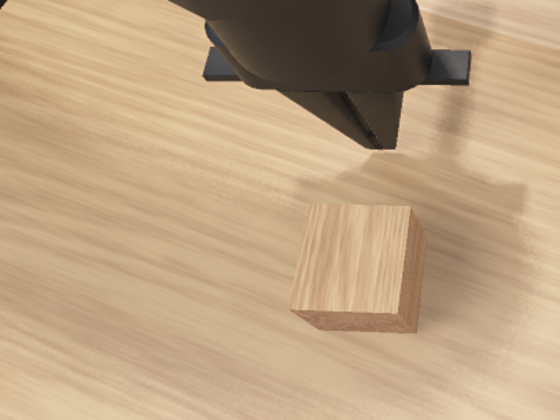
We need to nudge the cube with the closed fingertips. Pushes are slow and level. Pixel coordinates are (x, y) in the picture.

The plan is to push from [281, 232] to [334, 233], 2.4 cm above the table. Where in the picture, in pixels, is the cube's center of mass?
[363, 270]

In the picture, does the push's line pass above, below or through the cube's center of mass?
Above it

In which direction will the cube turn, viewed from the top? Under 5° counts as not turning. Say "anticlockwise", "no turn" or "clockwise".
clockwise
